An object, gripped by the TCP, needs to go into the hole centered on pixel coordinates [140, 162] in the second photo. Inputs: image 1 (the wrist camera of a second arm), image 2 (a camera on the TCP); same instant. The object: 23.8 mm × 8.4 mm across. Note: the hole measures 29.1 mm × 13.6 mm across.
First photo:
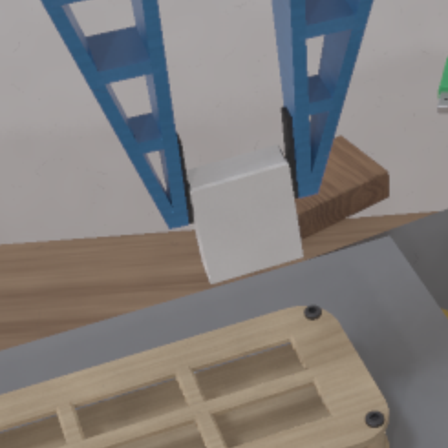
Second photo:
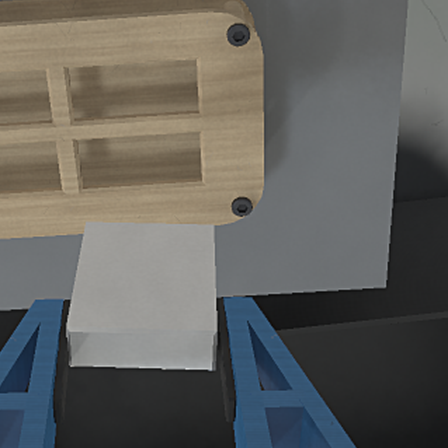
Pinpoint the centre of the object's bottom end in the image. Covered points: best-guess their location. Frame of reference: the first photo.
[253, 261]

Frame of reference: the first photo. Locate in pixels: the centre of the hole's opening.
[271, 412]

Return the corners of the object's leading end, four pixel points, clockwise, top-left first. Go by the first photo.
[206, 265], [292, 240], [300, 257], [213, 283]

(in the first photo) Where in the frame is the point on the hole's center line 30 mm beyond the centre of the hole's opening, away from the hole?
[261, 331]

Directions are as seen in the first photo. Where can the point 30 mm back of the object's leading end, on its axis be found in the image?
[234, 167]

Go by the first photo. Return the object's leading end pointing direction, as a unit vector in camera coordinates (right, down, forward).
[0.14, 0.71, 0.69]

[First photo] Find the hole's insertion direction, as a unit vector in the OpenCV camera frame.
[0.09, 0.73, 0.67]

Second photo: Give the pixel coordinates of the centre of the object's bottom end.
[149, 239]

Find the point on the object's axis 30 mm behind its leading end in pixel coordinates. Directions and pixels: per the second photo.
[141, 349]

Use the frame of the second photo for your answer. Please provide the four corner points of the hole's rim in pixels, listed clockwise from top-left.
[76, 141], [200, 133], [202, 183], [82, 190]

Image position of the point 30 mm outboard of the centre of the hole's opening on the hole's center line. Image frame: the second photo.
[140, 234]

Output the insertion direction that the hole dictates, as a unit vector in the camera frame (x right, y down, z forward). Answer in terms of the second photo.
[0.00, -0.49, 0.87]

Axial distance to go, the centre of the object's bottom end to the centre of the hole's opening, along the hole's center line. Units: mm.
45.0 mm

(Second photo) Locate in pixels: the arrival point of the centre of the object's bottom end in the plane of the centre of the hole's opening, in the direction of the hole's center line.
[147, 128]

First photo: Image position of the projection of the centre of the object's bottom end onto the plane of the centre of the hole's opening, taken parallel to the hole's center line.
[268, 386]

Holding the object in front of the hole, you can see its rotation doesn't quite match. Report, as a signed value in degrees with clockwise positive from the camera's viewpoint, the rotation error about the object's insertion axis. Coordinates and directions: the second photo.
+4 degrees

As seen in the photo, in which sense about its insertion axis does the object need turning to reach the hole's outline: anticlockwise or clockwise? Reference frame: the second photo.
anticlockwise

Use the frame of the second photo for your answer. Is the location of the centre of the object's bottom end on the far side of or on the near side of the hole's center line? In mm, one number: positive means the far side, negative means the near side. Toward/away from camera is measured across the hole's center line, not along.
-9.3

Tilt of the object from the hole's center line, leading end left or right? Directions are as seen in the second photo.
Right

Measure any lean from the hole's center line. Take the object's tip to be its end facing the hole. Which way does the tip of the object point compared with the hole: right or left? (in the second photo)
Right
